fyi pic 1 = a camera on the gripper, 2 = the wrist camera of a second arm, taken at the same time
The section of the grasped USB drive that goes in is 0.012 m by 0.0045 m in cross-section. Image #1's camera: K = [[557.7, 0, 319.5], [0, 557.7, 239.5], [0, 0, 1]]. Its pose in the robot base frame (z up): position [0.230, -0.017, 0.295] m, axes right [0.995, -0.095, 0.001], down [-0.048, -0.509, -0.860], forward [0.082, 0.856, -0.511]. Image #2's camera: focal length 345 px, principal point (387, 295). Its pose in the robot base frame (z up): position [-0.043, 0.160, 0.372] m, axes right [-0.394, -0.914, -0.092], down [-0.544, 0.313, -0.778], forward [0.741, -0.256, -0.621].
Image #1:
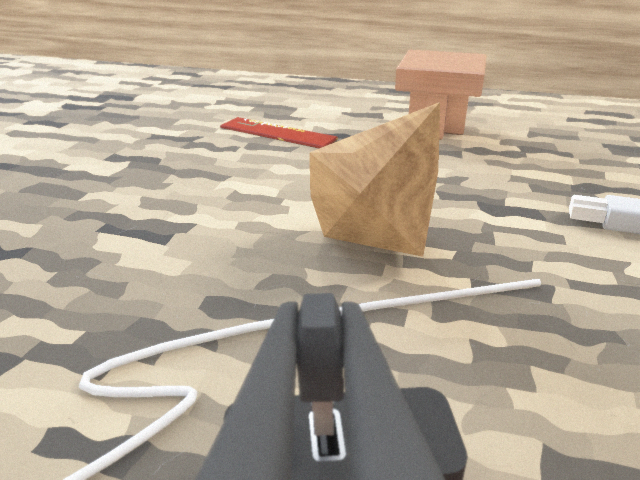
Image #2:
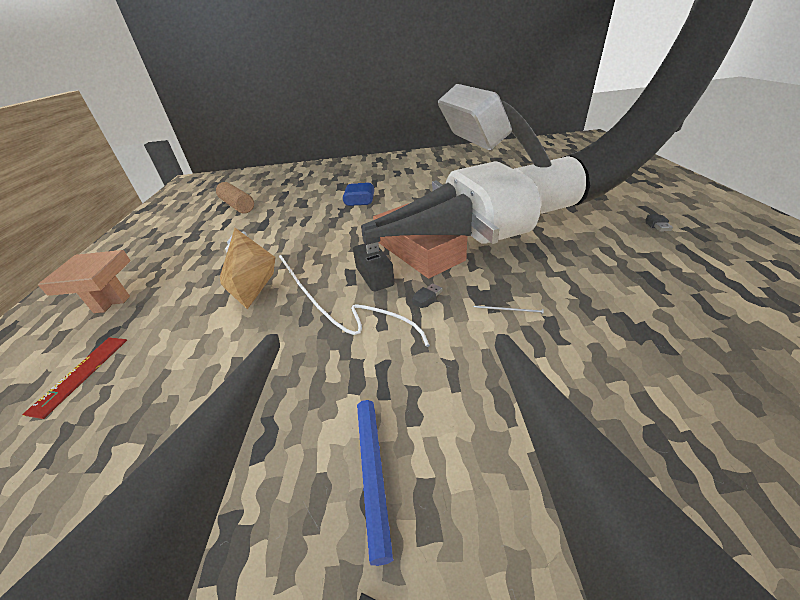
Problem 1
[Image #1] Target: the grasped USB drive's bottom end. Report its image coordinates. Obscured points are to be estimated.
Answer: (323, 414)

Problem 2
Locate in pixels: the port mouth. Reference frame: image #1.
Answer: (326, 434)

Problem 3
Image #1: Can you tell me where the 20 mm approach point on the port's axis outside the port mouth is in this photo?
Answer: (327, 371)

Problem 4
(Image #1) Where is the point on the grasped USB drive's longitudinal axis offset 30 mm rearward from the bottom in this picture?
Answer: (318, 310)

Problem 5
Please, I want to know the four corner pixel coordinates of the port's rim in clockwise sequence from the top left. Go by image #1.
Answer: (313, 414), (334, 412), (340, 455), (318, 457)

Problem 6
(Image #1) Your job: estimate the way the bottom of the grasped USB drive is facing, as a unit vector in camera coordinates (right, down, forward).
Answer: [0.04, 0.86, 0.52]

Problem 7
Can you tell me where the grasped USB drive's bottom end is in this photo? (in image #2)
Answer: (373, 251)

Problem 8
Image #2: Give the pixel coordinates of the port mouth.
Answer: (373, 257)

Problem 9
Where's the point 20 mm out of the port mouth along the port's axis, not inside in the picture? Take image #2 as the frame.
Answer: (370, 240)

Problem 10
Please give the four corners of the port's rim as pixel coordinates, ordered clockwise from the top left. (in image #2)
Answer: (366, 258), (377, 254), (379, 257), (368, 260)

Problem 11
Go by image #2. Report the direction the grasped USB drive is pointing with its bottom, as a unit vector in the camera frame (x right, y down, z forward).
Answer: [0.08, 0.76, 0.65]

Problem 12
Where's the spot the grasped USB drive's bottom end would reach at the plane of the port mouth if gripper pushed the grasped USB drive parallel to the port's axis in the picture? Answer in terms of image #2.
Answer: (373, 257)

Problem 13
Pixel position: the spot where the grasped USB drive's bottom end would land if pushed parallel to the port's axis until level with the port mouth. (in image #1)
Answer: (323, 436)

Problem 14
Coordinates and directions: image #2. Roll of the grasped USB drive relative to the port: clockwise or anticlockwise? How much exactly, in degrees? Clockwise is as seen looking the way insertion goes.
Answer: clockwise, 4.9 deg

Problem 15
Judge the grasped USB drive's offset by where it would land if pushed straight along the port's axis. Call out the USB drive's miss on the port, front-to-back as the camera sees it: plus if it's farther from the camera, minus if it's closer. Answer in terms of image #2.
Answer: -0.6 mm

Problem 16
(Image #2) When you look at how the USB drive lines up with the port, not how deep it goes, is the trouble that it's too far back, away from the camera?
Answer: No

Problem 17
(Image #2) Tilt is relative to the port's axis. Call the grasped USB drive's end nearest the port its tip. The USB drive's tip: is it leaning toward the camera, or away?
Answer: away

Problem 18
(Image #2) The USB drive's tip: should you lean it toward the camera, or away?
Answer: toward
